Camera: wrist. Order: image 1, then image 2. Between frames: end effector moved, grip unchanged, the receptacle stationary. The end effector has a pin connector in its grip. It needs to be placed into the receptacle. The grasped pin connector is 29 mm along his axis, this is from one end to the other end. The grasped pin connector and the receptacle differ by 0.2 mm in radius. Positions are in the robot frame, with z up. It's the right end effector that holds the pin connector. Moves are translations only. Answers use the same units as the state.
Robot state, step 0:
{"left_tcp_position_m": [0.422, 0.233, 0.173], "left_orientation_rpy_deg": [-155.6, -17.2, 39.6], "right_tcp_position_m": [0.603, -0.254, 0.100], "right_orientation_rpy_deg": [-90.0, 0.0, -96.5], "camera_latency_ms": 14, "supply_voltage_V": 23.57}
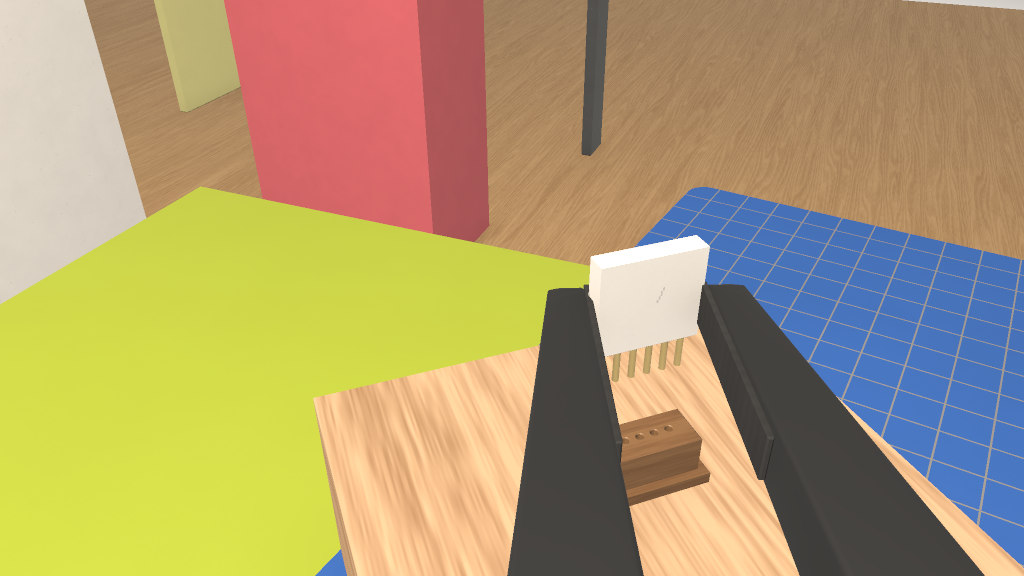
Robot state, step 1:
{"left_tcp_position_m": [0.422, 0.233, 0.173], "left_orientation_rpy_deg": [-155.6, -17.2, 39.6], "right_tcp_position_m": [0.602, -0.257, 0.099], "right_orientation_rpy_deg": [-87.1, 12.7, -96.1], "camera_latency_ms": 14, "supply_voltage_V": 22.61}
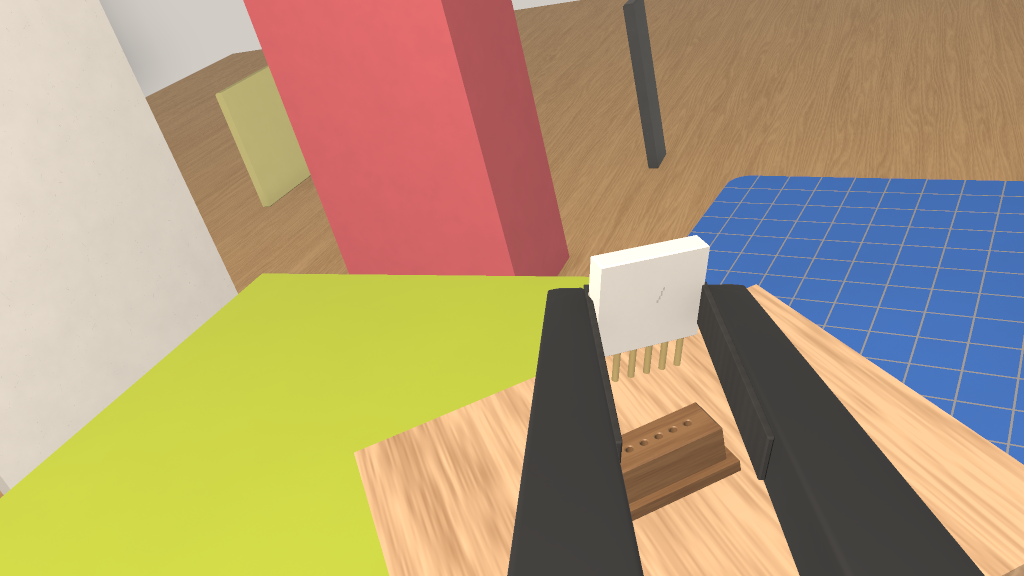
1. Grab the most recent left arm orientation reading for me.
[-155.6, -17.2, 39.6]
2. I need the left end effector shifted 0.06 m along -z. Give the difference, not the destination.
[0.000, 0.000, -0.060]
